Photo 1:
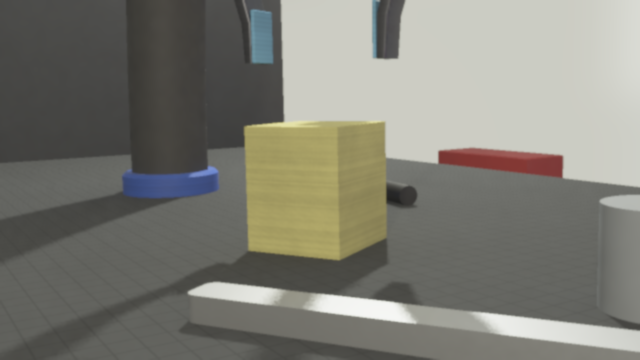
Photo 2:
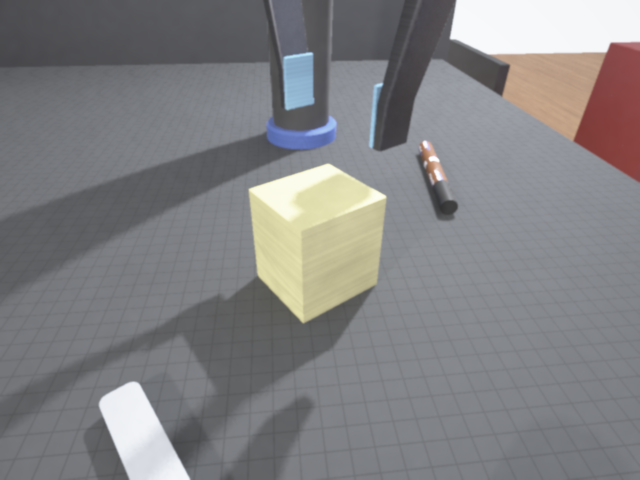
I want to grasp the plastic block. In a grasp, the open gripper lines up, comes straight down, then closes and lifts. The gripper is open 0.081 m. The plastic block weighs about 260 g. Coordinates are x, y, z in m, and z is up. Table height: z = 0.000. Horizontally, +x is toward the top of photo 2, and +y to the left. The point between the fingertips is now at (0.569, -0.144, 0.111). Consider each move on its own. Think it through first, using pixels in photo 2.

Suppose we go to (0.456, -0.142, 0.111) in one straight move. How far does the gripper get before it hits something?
Path of the gripper's tip: (337, 123) to (340, 217)
Height above the table: 0.111 m to 0.111 m
Nothing is in the way.
Answer: All the way

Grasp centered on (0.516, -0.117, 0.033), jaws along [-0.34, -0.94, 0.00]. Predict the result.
Open fingertips: (238, 257) and (355, 285)
Their height above the table: 0.033 m
Way in: clear.
The fingers overlap it by 0.040 m from their tips.
They meet a corner or a slope.
That's too steep for friction to hold.
Answer: It slips out as the fingers close.

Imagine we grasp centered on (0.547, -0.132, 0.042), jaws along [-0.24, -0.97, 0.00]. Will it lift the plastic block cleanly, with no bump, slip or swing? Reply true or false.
Open fingertips: (262, 224) and (377, 240)
Their height above the table: 0.042 m
Way in: a finger hits the plastic block at (383, 195).
Answer: false

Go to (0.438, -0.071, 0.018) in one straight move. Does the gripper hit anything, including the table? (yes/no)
Path of the gripper's tip: (337, 123) to (196, 391)
Height above the table: 0.111 m to 0.018 m
After 0.072 m, a finger hits the plastic block at (251, 191).
Answer: yes

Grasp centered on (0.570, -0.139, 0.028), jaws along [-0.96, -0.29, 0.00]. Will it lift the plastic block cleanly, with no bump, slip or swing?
Open fingertips: (313, 204) and (346, 262)
Their height above the table: 0.028 m
Way in: a finger hits the plastic block at (366, 204).
Answer: No.

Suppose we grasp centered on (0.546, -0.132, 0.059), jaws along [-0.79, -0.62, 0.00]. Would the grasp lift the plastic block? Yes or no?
Open fingertips: (283, 188) and (358, 239)
Their height above the table: 0.059 m
Way in: clear.
The fingers overlap it by 0.014 m from their tips.
Width at the pads: 0.060 m
Once gripped, the pads press on it head-on.
Weight: about 260 g
Center of mass: (316, 239), 0.001 m horizontally from the middle of where it's gripped
The pads can hold that.
Answer: Yes

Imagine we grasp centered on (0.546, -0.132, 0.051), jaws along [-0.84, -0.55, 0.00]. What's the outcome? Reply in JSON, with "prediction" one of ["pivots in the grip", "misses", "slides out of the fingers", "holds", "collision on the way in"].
Open fingertips: (287, 196) and (353, 251)
Their height above the table: 0.051 m
Way in: clear.
The fingers overlap it by 0.022 m from their tips.
Width at the pads: 0.061 m
Once gripped, the pads press on it head-on.
Weight: about 260 g
Center of mass: (316, 239), 0.001 m horizontally from the middle of where it's gripped
The pads can hold that.
Answer: {"prediction": "holds"}

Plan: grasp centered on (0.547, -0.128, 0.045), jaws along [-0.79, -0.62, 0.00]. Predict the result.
Open fingertips: (278, 204) and (350, 257)
Their height above the table: 0.045 m
Way in: clear.
The fingers overlap it by 0.028 m from their tips.
Width at the pads: 0.059 m
Once gripped, the pads press on it head-on.
Weight: about 260 g
Center of mass: (316, 239), 0.003 m horizontally from the middle of where it's gripped
The pads can hold that.
Answer: It's held firmly, and lifts cleanly.
